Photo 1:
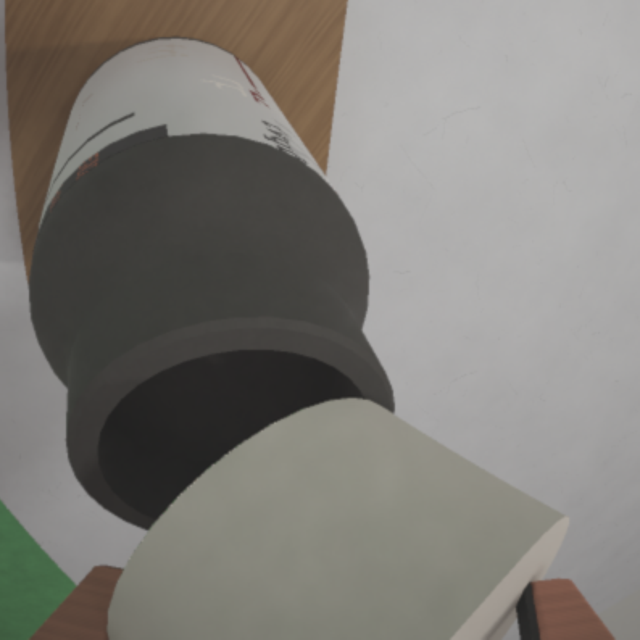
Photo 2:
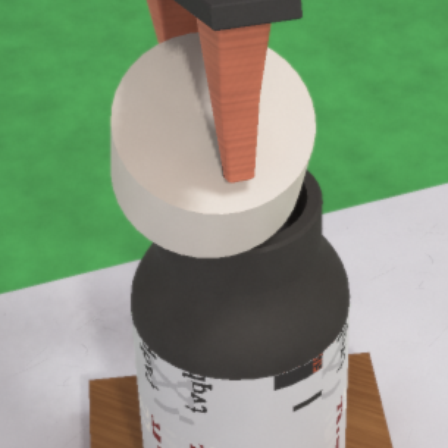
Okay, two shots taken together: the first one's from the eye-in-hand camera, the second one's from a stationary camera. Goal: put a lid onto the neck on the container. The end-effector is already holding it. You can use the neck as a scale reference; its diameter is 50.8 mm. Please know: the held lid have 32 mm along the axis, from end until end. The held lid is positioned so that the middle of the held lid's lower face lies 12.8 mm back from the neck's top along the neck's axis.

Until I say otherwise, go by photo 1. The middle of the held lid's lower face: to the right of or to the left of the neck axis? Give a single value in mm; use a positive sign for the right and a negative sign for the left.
1

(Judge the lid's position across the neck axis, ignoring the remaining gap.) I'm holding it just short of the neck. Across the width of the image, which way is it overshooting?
To the right.

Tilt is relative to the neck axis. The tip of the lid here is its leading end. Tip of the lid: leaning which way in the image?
Left

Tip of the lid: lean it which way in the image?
Right

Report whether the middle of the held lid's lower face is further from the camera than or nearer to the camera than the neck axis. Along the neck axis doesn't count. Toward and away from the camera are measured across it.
Further

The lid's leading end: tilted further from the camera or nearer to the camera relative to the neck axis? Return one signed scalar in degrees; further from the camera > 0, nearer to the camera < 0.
-1
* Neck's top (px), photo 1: [238, 453]
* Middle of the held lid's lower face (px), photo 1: [271, 551]
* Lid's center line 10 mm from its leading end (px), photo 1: [319, 594]
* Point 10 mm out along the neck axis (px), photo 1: [252, 505]
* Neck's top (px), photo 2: [237, 196]
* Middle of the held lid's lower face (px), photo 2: [206, 169]
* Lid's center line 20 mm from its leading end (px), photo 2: [211, 139]
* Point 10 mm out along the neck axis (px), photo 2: [237, 170]
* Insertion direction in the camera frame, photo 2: [-0.01, 0.80, 0.60]
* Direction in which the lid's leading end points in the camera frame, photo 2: [-0.14, 0.44, 0.89]
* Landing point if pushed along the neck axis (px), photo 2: [208, 203]
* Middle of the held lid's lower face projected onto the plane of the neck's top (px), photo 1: [251, 486]
